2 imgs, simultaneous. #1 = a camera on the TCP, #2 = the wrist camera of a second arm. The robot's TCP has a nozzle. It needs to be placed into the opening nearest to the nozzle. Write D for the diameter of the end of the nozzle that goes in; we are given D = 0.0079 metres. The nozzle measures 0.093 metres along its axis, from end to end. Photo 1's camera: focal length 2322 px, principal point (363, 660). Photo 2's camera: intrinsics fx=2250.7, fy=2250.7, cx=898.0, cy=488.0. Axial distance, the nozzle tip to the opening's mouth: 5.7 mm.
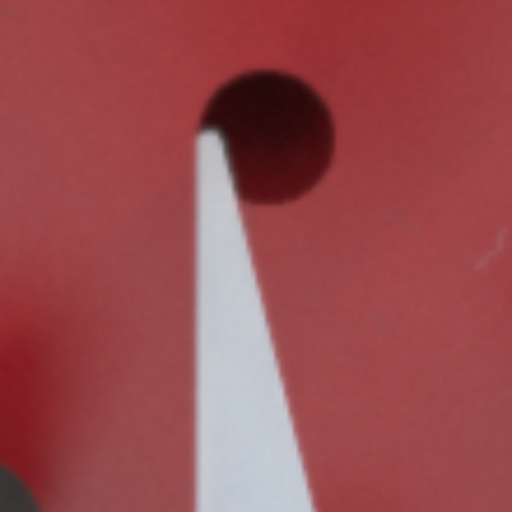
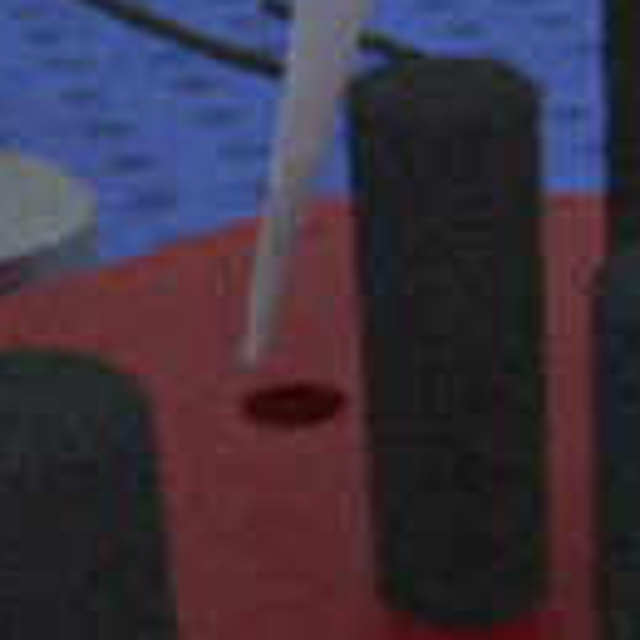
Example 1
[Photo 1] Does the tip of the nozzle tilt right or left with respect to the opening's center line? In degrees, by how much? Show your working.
Tip at (208, 142)
30 mm back along its center line: (243, 415)
If it were straight, that would be at (189, 294)
The difference has a component of 63.3 px right
At about 17.96 px/mm, that's 63.3 / 17.96 = 3.5 mm
Its tail end leans asin(3.5 / 30) = 7° that way, so its tip points left
So: left, 7 degrees
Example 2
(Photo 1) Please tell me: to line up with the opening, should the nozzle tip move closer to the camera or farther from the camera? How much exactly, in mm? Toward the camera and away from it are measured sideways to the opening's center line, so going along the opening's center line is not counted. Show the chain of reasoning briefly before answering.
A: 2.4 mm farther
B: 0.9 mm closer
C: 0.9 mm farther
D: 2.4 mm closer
Photo 1: tip at (208, 142), opening at (266, 138)
Photo 2: tip at (251, 358), opening at (294, 404)
Let g be the gap along the axis, d the offset away from photo 1's camera, and s the offset to the right in photo 1
s ≈ -3.9 mm
In photo 1 it looks 0.5 mm out along the axis: 0.27 g + 0.96 d + 0.04 s = 0.5
In photo 2 it looks 4.1 mm out along the axis: 0.91 g - 0.27 d + 0.33 s = 4.1
Solving: g = 5.7 mm, d = -0.9 mm
So: C
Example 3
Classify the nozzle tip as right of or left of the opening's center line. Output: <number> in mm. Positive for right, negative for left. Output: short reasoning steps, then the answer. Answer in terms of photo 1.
Tip at (208, 142), opening at (266, 138)
Gap along the axis ≈ 5.7 mm
Pushed straight in, it lands at (211, 119)
Its miss has a component of 56.4 px left
Scale that way ≈ 14.64 px/mm
Offset = 56.4 / 14.64 = 3.9 mm
So: -3.9
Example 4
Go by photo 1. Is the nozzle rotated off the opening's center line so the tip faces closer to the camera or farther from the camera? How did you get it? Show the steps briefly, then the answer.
If it were straight, the nozzle would be seen about 16° from end-on
It's seen about 30° from end-on
Its tail end leans 30 - 16 = 14° farther from the camera, so its tip points closer to the camera
So: closer
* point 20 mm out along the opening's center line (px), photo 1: (262, 228)
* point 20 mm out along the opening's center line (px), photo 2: (277, 188)
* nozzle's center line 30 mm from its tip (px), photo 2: (325, 30)
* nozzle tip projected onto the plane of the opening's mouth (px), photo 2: (257, 419)
